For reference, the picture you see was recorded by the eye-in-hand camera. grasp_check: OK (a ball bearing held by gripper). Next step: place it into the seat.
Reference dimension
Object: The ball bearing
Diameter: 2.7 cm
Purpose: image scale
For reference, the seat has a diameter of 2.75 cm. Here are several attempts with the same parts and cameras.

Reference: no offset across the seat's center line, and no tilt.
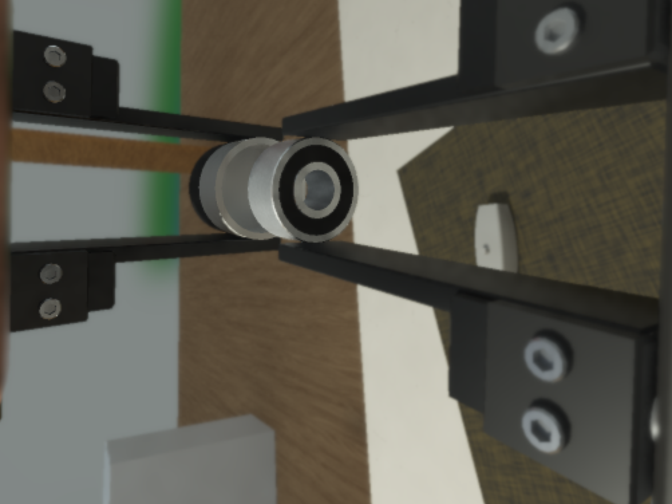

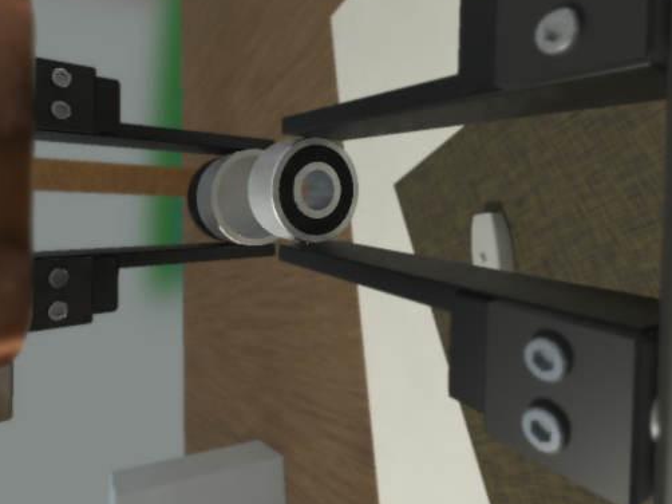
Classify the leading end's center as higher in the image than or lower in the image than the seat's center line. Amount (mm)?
Higher, 2 mm
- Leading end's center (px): [292, 189]
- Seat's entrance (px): [257, 197]
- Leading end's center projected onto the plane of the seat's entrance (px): [251, 192]

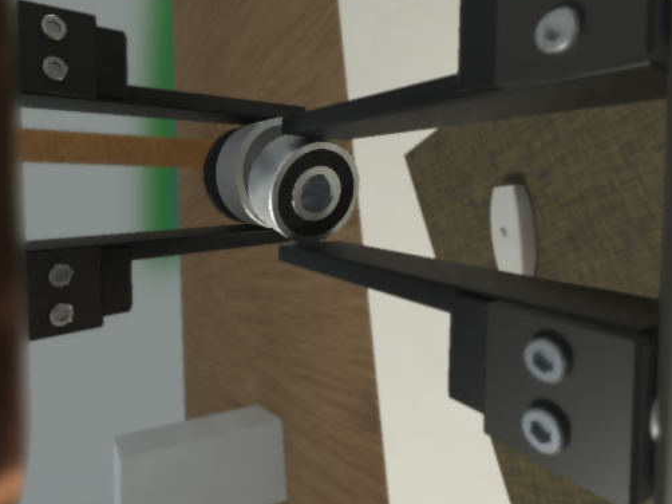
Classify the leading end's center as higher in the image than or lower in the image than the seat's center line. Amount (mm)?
Lower, 2 mm
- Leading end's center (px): [292, 182]
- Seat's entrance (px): [286, 173]
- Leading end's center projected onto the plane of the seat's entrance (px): [286, 182]

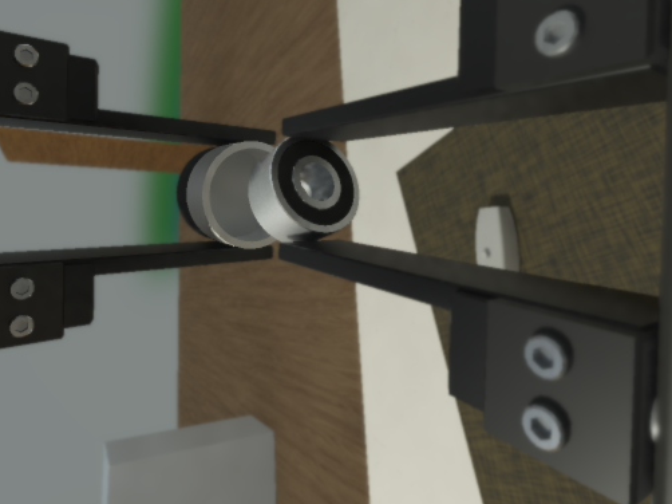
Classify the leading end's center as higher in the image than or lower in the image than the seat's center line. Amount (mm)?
0 mm
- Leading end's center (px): [292, 197]
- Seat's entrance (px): [253, 195]
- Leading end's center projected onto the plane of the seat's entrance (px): [270, 196]

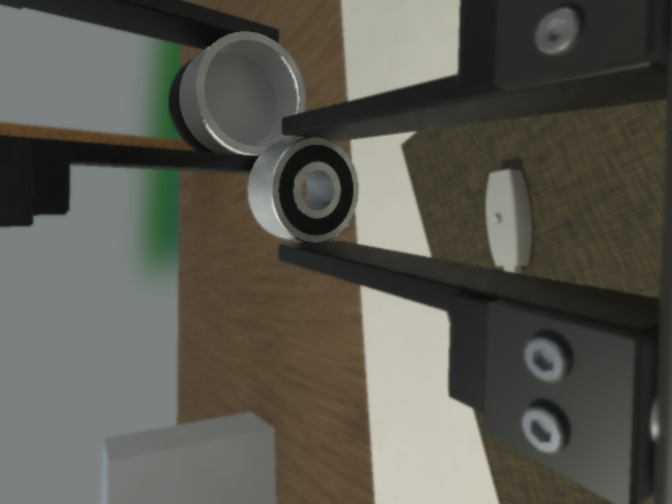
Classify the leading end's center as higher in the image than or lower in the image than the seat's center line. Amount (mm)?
Lower, 27 mm
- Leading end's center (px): [292, 189]
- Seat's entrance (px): [254, 93]
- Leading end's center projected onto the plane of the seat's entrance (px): [291, 189]

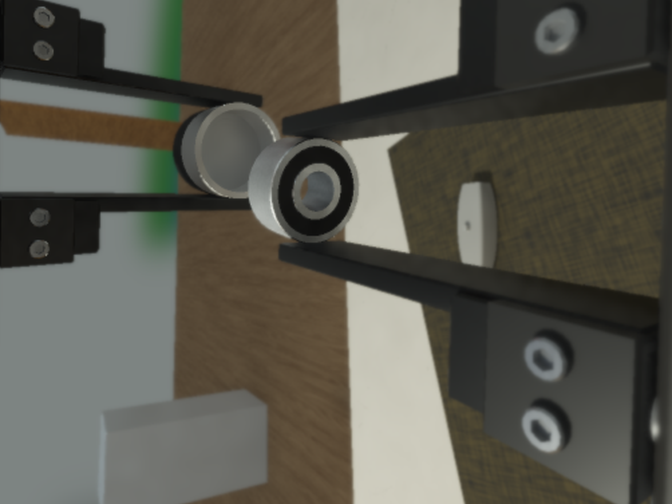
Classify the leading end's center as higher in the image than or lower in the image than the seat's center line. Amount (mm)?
Lower, 10 mm
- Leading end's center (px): [292, 186]
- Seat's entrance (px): [241, 151]
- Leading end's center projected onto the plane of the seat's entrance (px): [245, 181]

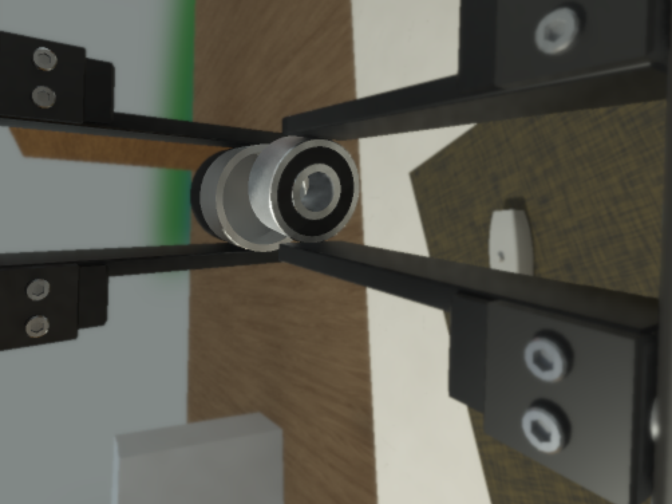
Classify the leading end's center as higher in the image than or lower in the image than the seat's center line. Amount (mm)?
Higher, 4 mm
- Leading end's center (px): [293, 184]
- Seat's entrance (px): [266, 198]
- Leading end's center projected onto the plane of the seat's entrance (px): [275, 184]

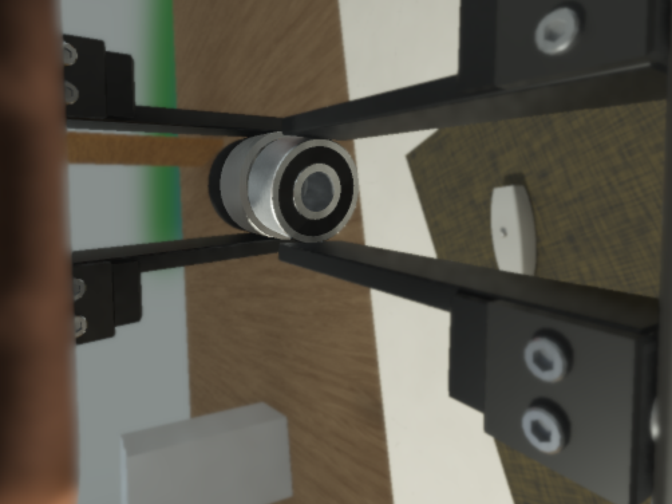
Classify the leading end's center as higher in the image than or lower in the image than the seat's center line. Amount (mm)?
0 mm
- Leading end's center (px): [292, 185]
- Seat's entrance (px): [288, 185]
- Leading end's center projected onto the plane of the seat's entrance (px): [280, 185]
